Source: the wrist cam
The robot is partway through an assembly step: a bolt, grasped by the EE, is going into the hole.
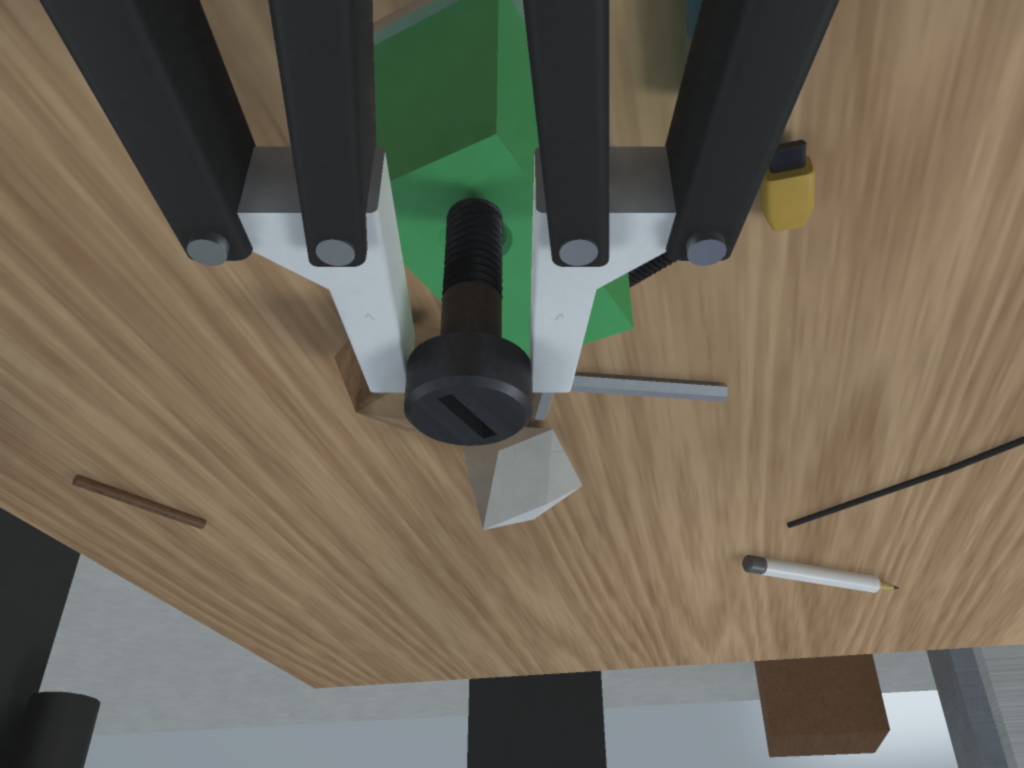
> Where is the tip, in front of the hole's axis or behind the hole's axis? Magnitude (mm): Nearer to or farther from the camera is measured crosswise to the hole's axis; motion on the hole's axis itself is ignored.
8.7 mm in front
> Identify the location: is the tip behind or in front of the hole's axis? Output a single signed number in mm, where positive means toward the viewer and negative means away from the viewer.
+8.7
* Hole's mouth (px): (475, 239)
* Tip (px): (474, 217)
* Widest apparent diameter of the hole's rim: 62 px
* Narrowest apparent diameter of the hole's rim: 43 px
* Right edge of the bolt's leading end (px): (502, 218)
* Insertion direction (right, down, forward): [0.00, -0.83, 0.55]
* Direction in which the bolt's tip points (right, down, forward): [0.00, -0.83, 0.55]
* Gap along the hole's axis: 3.0 mm
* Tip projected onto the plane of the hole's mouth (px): (475, 204)
